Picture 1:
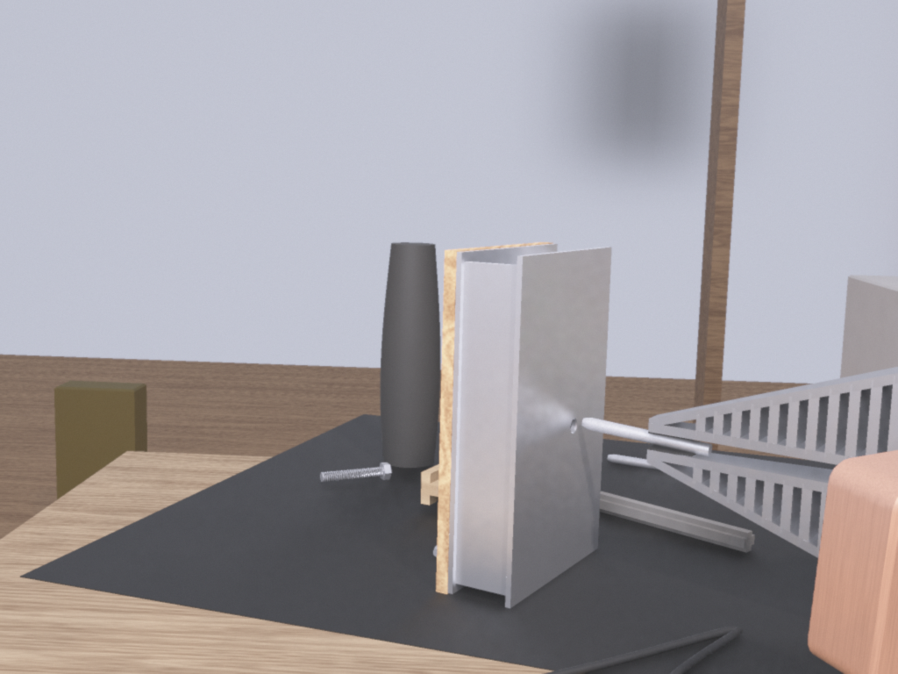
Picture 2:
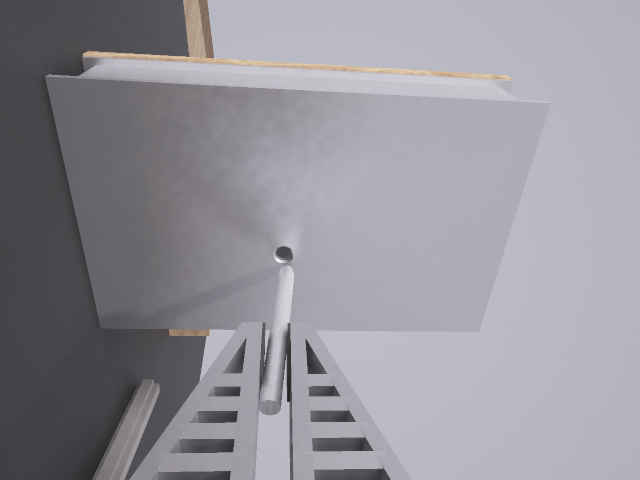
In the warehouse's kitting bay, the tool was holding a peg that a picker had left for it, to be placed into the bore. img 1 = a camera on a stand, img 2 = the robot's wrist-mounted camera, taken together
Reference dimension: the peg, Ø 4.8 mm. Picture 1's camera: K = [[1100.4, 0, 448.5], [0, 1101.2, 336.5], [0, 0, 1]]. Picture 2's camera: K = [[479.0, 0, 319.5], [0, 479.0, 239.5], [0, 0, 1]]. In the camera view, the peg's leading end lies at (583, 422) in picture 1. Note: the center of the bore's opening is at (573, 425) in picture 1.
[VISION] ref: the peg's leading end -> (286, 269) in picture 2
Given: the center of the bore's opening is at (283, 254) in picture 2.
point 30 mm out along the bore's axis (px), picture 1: (647, 436)
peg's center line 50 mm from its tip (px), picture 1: (708, 449)
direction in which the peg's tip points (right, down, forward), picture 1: [-0.86, -0.17, 0.49]
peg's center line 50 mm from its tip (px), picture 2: (269, 404)
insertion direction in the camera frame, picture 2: [-0.06, -0.52, 0.85]
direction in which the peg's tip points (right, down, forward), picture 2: [0.01, -0.52, 0.86]
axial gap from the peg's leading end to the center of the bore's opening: 2.4 mm
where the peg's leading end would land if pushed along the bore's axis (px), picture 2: (286, 265)
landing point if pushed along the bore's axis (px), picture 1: (578, 421)
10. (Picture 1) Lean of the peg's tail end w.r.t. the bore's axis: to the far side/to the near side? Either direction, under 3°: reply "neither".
neither
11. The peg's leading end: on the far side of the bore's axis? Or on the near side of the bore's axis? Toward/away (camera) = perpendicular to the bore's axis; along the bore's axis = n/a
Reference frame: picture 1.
far side
